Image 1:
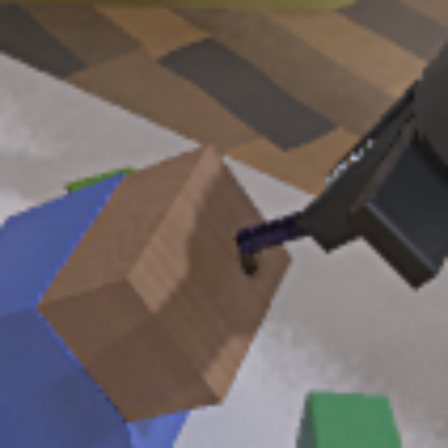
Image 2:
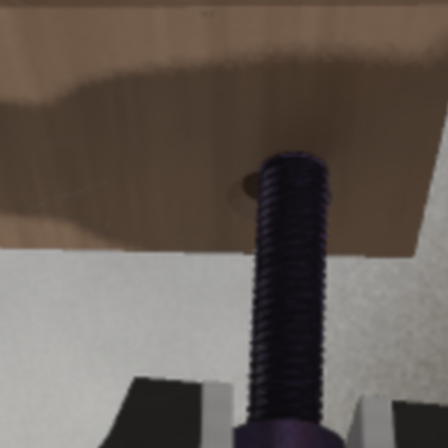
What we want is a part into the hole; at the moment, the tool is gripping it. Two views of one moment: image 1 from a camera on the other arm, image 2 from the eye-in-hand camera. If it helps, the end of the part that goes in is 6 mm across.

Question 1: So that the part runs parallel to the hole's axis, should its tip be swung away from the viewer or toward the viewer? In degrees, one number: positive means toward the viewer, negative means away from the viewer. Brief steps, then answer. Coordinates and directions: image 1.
If it were straight, the part would be seen about 55° from end-on
It's seen about 55° from end-on
Its tail end leans 55 - 55 = 0°
Final answer: 0
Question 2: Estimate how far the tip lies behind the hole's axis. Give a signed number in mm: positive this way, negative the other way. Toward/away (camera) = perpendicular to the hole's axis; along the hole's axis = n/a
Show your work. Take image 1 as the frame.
Image 1: tip at (243, 242), hole at (252, 261)
Image 2: tip at (293, 169), hole at (279, 197)
Let g be the gap along the axis, d the offset away from image 1's camera, and s the offset downward in image 1
s ≈ -4.6 mm
In image 1 it looks -0.7 mm out along the axis: 0.82 g + 0.58 d + 0.01 s = -0.7
In image 2 it looks 1.1 mm across the axis (right is positive): 0.86 d - 0.5 s = 1.1
Solving: g = 0.2 mm, d = -1.4 mm
Final answer: -1.4
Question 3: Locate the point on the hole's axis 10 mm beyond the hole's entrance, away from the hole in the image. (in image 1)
(288, 250)
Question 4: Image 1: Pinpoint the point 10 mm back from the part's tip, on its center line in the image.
(279, 231)
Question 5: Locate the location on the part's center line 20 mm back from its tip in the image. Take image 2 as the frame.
(285, 383)
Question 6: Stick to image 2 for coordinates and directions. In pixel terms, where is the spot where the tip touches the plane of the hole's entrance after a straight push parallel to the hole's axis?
(293, 168)
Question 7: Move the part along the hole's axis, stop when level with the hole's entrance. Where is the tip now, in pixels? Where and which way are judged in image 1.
(242, 242)
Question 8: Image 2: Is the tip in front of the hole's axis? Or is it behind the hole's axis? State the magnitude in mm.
In front, 4.7 mm
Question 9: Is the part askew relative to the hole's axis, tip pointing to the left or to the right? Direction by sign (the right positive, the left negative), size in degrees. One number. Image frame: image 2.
0
